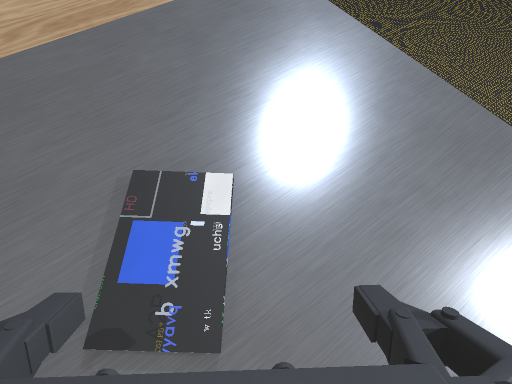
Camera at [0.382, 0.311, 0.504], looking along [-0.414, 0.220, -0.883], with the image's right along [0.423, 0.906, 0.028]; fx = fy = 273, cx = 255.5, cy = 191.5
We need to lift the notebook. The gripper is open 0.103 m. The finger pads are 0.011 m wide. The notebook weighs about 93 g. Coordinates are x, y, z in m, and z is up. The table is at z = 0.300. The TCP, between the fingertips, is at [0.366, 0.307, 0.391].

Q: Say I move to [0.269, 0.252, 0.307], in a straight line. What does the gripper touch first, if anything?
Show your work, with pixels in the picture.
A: Path of the gripper's tip: [221, 301] to [115, 222]
Height above the table: 0.091 m to 0.007 m
After 0.127 m, a finger hits the notebook at [195, 232].
Answer: The notebook

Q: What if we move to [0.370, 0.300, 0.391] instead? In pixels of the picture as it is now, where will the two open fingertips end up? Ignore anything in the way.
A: [66, 323] and [344, 315]

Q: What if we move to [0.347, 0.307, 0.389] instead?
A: [79, 259] and [325, 254]

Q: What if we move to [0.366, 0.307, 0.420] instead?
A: [30, 295] and [386, 286]

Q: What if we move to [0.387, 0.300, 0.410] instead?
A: [34, 380] and [395, 367]
